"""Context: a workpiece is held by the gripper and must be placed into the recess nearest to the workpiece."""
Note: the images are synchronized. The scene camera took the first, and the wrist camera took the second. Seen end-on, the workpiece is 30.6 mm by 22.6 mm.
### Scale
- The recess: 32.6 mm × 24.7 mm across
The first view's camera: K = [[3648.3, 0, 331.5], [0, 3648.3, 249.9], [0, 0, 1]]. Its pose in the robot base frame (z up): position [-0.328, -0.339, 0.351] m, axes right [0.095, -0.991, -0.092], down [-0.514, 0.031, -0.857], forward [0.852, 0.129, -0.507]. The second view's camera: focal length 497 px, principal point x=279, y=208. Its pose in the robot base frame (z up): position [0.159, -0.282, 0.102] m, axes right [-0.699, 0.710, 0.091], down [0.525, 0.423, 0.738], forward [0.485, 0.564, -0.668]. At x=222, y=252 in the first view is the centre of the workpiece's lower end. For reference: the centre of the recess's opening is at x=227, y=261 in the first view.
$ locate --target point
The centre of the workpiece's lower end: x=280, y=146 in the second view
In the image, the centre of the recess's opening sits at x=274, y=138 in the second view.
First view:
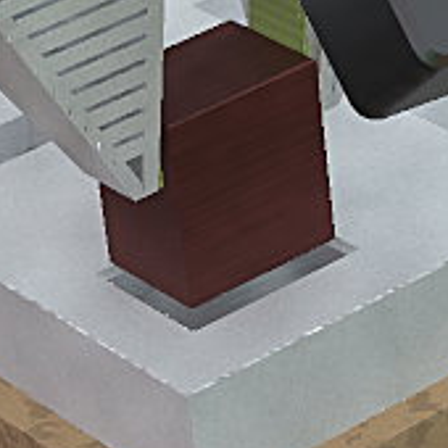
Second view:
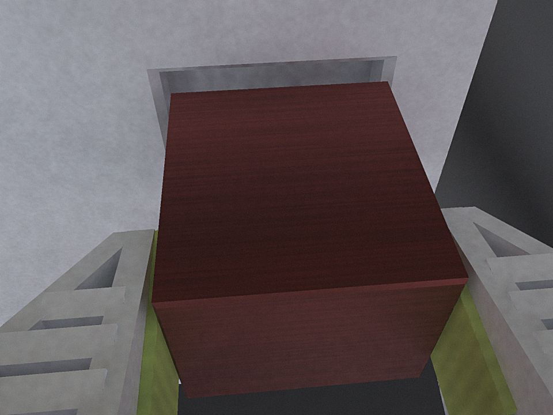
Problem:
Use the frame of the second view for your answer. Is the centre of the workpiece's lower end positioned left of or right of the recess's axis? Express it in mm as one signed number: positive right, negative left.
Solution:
0.7
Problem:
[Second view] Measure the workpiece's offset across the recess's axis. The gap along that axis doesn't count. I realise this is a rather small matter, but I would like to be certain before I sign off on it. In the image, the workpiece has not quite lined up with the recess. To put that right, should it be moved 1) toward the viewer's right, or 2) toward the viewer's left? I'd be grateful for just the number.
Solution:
2
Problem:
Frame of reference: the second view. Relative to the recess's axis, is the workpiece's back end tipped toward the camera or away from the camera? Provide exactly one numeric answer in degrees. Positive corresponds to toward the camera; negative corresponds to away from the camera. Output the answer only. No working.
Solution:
-0.1
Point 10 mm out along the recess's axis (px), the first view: x=221, y=210
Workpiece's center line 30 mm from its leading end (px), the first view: x=203, y=94
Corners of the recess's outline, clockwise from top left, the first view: x=106, y=273, x=258, y=200, x=348, y=249, x=195, y=325
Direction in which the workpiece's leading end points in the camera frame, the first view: [0.09, 0.86, 0.51]
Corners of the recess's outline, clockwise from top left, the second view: x=158, y=77, x=386, y=64, x=365, y=185, x=183, y=197
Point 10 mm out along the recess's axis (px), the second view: x=280, y=181
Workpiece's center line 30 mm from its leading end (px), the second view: x=304, y=314
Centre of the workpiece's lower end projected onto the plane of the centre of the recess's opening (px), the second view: x=279, y=137
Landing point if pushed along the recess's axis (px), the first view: x=224, y=263
